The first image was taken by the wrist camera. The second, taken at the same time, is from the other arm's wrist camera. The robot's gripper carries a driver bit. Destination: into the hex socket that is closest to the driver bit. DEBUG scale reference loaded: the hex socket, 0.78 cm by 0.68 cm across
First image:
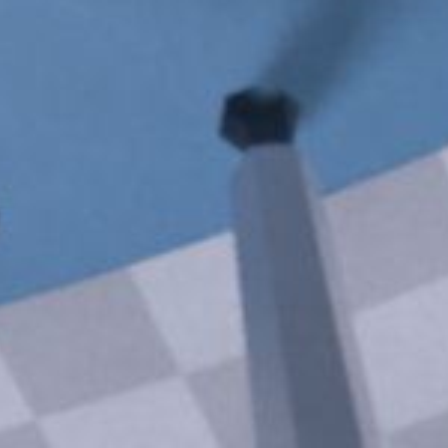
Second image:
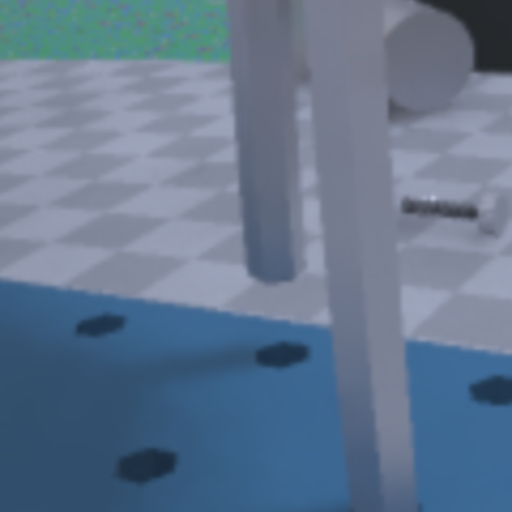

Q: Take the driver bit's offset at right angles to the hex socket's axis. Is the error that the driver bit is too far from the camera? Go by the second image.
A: Yes

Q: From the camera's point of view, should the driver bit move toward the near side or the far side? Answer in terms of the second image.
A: Toward the near side.

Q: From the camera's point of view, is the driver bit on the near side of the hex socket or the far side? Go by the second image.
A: The far side.

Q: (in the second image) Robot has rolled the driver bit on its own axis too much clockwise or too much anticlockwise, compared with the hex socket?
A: clockwise

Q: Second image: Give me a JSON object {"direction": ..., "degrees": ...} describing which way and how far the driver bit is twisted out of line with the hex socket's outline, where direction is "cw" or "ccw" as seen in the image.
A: {"direction": "cw", "degrees": 22}

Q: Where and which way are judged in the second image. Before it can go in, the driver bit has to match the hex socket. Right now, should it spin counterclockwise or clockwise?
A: counterclockwise
